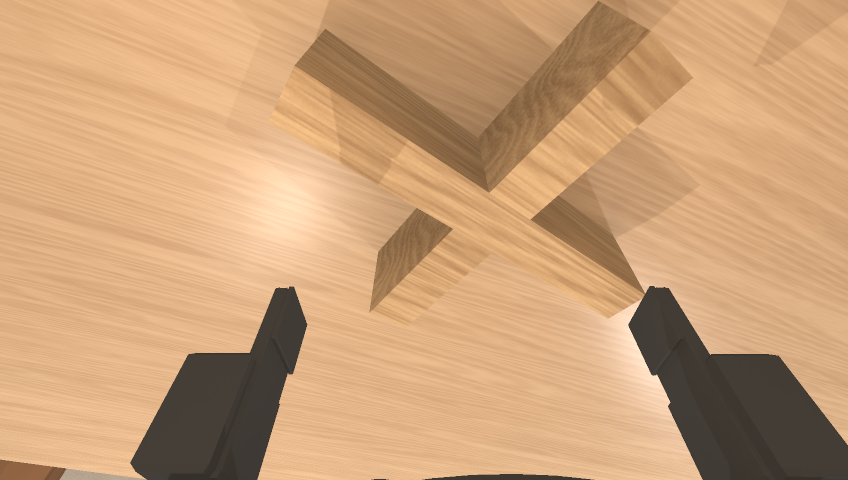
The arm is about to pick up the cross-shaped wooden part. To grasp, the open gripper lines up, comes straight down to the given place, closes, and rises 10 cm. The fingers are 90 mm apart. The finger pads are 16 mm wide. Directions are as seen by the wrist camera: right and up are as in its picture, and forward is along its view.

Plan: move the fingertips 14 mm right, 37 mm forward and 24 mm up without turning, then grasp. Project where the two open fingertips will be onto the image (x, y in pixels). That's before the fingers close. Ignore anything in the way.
(371, 223) and (620, 222)

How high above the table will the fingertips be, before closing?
18 mm

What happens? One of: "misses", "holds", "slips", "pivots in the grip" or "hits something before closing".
holds
